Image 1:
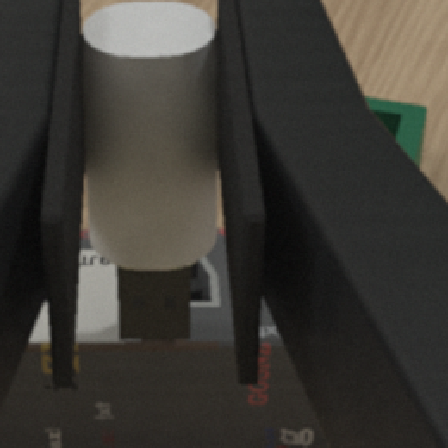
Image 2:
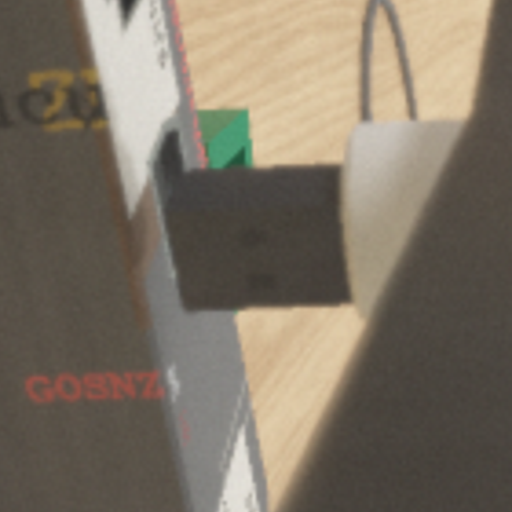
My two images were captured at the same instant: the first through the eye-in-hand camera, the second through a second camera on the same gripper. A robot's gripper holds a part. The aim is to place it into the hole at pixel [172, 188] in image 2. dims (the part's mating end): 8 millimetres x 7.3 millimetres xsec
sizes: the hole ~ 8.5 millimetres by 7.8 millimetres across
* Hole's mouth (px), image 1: (175, 279)
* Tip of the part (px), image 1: (154, 318)
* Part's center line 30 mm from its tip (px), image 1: (150, 100)
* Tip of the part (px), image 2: (182, 232)
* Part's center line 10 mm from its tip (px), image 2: (328, 226)
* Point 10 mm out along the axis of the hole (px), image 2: (308, 182)
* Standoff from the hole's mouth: 3.2 mm
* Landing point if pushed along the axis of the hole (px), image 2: (135, 234)
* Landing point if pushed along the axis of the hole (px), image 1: (154, 339)
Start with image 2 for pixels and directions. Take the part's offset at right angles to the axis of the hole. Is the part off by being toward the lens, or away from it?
Toward the lens, 10.0 mm.
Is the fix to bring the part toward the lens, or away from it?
Away from the lens, 10.0 mm.
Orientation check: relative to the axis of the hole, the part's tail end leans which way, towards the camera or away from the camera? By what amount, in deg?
0°
